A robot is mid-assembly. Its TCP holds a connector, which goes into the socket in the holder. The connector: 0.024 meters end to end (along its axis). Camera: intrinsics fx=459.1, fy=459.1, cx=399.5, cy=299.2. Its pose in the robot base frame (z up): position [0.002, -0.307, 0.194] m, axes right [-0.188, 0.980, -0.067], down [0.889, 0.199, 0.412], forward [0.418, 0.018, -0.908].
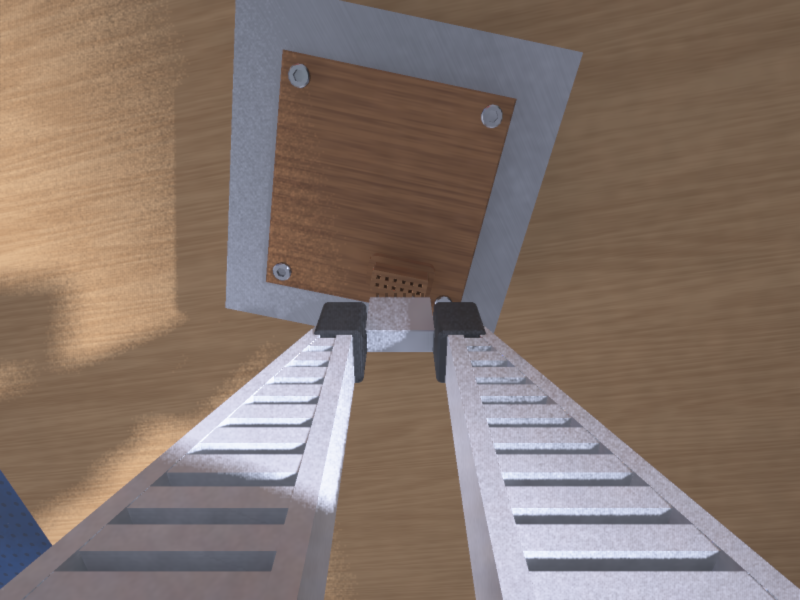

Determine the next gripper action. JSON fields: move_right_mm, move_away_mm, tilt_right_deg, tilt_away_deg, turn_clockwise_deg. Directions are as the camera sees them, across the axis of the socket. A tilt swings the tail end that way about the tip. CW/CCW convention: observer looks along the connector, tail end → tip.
{"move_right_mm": -1.0, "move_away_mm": -0.6, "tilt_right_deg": -4, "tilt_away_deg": 0, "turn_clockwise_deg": 11}

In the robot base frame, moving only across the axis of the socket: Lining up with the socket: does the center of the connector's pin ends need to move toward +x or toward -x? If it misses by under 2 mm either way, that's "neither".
neither

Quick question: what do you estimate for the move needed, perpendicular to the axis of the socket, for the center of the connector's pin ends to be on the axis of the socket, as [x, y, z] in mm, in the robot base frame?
[-0.5, -1.1, 0.0]

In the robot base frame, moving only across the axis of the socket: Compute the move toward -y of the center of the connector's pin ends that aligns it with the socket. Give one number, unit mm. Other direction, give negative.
+1.1
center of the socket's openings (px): (398, 285)
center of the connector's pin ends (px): (399, 298)
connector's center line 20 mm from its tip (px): (399, 332)
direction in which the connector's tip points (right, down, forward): [0.00, -0.43, 0.90]
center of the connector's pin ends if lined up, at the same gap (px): (396, 295)
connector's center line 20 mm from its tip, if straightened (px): (394, 331)
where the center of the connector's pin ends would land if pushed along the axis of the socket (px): (401, 287)
